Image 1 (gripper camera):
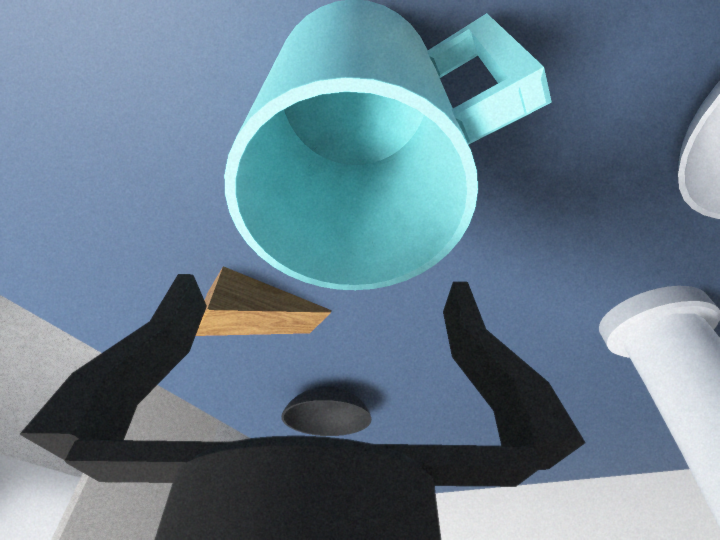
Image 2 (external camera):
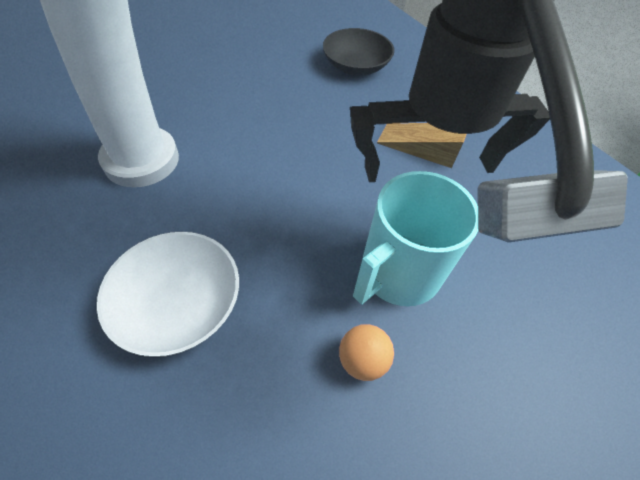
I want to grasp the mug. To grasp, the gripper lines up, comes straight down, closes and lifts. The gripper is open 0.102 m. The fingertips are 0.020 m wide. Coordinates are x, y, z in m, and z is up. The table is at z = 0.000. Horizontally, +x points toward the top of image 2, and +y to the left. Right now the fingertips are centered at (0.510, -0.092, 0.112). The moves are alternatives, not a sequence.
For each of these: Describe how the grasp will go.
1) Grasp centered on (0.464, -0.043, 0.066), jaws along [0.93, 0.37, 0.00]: It's held firmly, and lifts cleanly.
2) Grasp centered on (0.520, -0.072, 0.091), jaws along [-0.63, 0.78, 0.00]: A finger catches its edge, and pushes it aside.
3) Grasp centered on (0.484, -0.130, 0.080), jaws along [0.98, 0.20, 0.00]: It slips out as the fingers close.
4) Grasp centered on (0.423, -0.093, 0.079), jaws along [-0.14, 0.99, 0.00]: A finger hits the mug on the way in.
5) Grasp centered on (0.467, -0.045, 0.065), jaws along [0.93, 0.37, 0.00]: It's held firmly, and lifts cleanly.
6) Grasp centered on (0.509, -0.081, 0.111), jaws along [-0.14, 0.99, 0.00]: The fingers miss it, and close on air.
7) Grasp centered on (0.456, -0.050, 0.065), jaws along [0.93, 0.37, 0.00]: It's held firmly, and lifts cleanly.
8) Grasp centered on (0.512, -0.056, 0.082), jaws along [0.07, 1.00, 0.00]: A finger hits the mug on the way in.
